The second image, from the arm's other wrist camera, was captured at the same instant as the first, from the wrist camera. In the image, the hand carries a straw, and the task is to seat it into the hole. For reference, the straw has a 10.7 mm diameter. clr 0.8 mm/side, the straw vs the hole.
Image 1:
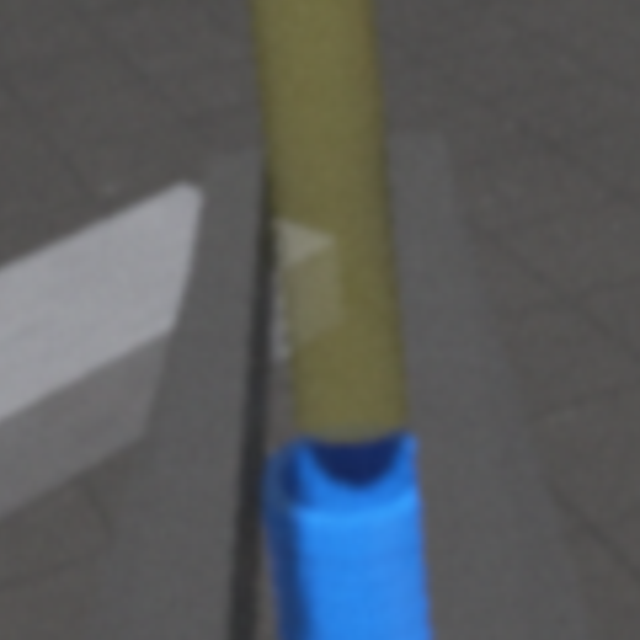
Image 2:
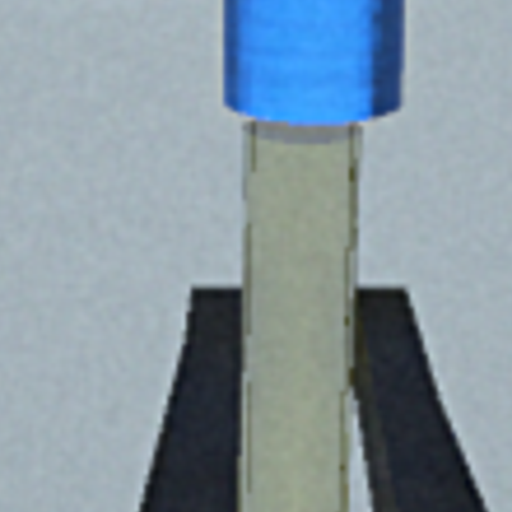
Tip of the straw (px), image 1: (352, 411)
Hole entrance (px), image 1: (349, 472)
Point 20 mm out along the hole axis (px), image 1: (326, 264)
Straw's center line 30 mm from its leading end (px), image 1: (321, 94)
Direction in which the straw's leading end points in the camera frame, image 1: [0.10, 0.97, 0.23]
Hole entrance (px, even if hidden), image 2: (312, 100)
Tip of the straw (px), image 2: (302, 127)
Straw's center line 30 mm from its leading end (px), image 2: (295, 426)
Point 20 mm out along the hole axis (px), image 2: (309, 313)
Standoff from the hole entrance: 3.5 mm
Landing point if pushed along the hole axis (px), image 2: (303, 90)
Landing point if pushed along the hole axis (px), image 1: (356, 446)
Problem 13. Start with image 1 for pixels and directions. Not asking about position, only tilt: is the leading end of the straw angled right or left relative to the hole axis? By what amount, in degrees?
Left, 1 degree
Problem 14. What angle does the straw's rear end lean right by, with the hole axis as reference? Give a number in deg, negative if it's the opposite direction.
1
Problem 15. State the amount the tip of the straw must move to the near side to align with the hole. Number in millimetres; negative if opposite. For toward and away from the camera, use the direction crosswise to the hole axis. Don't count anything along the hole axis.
4.1
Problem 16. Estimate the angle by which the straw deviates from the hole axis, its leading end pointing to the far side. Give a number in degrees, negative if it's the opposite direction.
-1
